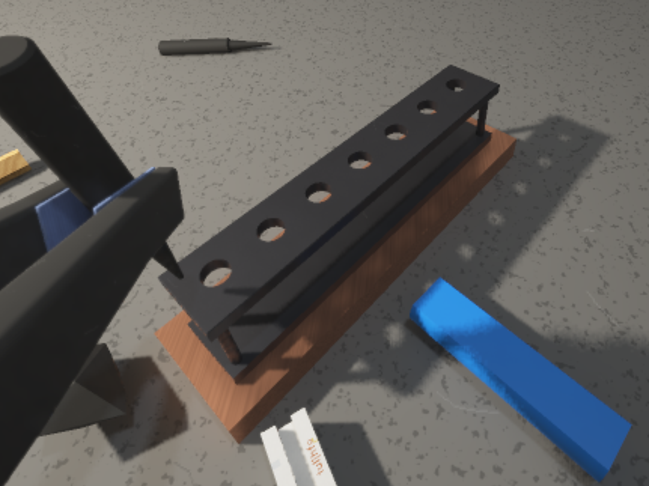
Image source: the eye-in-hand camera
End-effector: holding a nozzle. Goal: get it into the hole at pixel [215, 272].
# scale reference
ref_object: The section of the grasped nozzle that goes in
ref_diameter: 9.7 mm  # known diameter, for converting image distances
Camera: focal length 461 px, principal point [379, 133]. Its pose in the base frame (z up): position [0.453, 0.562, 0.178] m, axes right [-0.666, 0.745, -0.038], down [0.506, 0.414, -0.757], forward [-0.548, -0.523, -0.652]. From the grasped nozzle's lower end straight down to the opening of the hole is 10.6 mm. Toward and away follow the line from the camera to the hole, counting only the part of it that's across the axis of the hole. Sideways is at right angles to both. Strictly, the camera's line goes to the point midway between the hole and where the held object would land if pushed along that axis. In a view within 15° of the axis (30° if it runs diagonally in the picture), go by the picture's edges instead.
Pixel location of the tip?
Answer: [181, 276]
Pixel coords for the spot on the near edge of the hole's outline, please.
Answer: [221, 283]
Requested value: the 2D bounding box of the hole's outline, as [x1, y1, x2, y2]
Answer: [199, 259, 231, 286]
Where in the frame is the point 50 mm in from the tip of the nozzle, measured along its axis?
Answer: [115, 198]
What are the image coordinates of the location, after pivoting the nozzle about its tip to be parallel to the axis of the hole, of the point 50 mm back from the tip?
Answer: [125, 179]
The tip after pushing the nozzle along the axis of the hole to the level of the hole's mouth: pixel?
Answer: [190, 292]
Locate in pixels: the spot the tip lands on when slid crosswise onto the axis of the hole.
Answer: [207, 256]
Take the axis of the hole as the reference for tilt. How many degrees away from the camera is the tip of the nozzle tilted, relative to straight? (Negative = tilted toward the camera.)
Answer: 6°
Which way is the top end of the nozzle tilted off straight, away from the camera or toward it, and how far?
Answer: Toward the camera, 6 degrees
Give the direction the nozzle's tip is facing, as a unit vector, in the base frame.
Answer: [-0.10, -0.09, -0.99]
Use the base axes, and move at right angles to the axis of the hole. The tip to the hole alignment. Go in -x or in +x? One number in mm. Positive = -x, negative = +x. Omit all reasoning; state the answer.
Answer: 10.9
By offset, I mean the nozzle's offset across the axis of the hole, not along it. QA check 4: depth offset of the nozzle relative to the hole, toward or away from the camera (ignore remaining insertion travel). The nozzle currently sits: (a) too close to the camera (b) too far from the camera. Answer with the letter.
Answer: a
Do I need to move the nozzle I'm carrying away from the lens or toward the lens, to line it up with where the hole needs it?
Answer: I need to move it away from the lens.
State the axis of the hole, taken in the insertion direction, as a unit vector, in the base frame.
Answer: [0.00, 0.00, -1.00]
